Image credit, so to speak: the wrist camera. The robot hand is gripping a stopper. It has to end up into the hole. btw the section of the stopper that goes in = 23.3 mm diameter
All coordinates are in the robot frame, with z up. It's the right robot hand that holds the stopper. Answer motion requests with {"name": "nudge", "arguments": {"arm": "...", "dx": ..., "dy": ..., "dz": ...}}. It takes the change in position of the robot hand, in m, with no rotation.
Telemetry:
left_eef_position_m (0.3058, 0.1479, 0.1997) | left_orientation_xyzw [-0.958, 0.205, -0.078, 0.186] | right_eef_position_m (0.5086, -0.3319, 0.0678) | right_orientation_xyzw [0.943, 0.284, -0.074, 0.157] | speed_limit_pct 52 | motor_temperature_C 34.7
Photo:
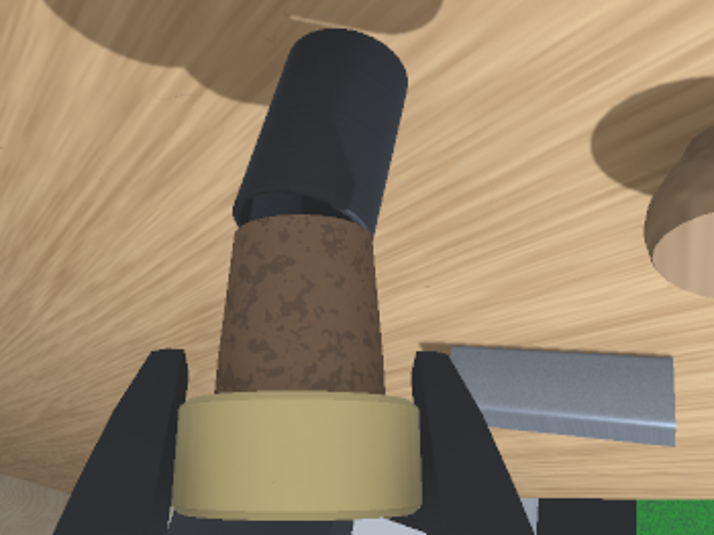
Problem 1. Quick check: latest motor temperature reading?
34.7 C
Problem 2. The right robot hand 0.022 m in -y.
{"name": "nudge", "arguments": {"arm": "right", "dx": 0.0000, "dy": -0.0220, "dz": 0.0000}}
